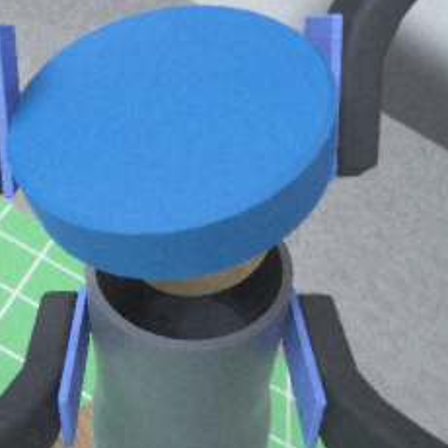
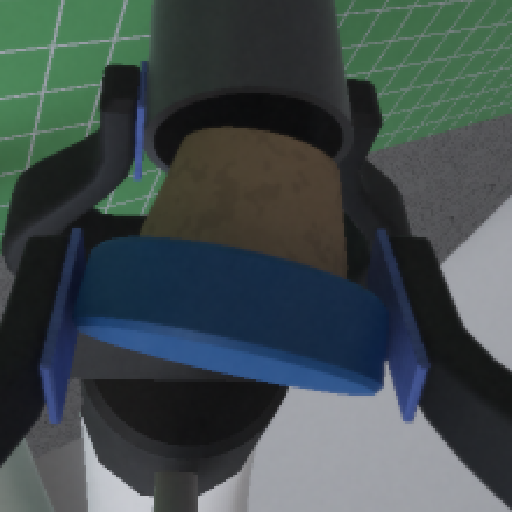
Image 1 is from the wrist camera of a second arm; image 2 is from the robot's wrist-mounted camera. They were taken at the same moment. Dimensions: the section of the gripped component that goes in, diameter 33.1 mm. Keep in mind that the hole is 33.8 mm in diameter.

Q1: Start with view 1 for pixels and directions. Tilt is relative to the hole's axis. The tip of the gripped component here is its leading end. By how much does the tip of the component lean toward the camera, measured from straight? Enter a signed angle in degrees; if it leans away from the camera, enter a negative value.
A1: -10°
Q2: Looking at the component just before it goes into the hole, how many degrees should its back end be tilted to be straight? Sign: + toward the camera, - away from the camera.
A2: -10°
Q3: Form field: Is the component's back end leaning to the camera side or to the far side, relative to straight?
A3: The back end leans 10° to the camera side.
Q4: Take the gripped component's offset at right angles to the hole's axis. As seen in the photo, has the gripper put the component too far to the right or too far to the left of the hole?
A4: It has put it too far to the right.
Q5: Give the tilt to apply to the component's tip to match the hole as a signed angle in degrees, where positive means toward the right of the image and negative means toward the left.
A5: -10°
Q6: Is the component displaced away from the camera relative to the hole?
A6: Yes
